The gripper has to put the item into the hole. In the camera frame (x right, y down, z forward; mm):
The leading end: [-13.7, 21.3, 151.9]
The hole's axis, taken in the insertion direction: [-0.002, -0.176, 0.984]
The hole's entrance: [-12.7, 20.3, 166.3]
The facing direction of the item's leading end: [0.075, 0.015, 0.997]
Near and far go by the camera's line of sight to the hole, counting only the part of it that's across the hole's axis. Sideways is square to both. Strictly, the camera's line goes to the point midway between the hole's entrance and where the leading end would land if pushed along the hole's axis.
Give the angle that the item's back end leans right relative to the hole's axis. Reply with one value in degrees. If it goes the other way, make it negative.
-7
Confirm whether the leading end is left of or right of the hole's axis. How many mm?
Left, 1 mm
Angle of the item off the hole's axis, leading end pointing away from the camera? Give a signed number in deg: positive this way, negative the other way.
10
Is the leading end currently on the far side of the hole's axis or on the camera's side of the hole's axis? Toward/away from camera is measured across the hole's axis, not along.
Camera's side
